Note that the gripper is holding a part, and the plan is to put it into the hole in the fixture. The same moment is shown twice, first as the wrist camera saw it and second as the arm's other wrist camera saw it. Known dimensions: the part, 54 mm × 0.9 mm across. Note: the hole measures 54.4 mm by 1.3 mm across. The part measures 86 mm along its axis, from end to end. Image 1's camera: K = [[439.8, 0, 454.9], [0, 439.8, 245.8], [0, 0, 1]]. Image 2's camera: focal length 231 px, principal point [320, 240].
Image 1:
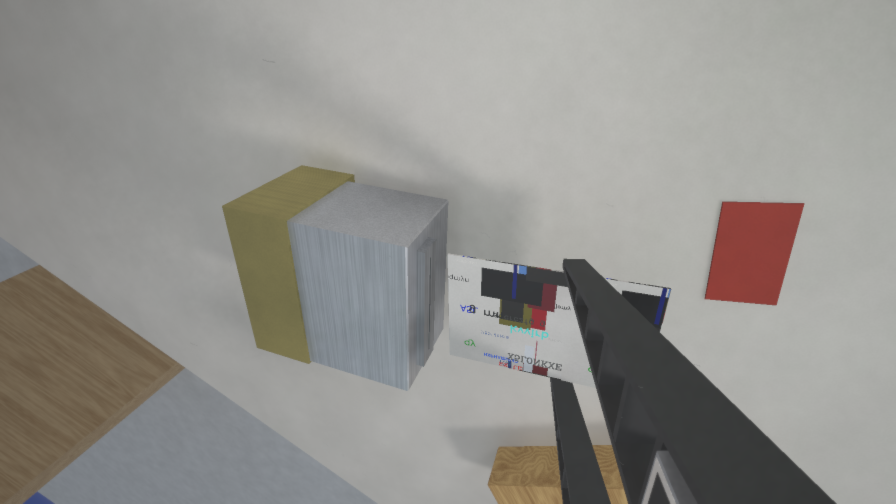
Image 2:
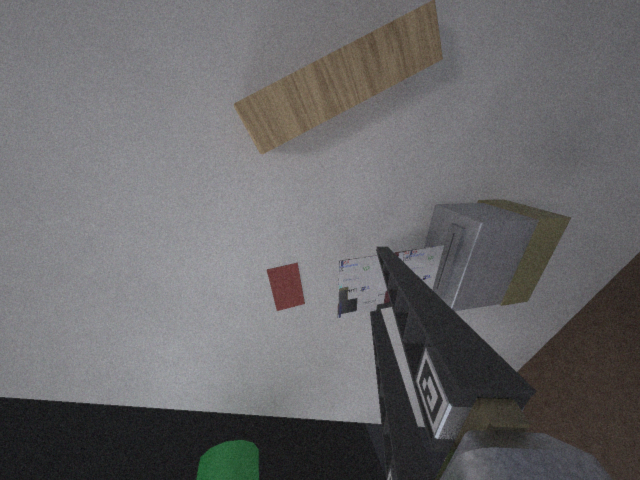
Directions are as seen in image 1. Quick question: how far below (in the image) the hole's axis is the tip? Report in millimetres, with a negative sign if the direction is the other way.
-1.8
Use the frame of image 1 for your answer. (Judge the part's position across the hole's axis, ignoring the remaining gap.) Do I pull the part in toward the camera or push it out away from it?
Push it out away from the camera, 8.3 mm.
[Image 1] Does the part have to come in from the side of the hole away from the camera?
No
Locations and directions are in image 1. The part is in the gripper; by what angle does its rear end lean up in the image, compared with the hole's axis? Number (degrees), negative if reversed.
+3
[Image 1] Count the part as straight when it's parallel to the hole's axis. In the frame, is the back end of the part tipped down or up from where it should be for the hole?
up
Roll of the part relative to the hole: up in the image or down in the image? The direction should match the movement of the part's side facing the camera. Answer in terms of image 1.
up
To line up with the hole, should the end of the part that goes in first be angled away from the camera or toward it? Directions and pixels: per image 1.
toward
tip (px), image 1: [448, 307]
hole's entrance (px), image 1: [429, 306]
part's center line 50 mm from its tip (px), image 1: [562, 329]
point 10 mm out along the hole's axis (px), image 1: [449, 311]
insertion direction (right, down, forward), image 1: [-0.94, -0.20, 0.26]
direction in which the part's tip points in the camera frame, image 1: [-0.94, -0.14, 0.30]
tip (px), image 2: [436, 273]
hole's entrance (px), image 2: [445, 262]
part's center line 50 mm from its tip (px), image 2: [381, 283]
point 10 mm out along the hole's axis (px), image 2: [435, 263]
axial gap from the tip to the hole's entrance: 11.2 mm
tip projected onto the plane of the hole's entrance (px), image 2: [447, 272]
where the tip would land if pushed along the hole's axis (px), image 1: [425, 301]
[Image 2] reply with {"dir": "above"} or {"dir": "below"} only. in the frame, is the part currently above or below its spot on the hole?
{"dir": "below"}
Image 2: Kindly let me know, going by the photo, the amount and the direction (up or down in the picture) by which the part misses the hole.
Down, 8.5 mm
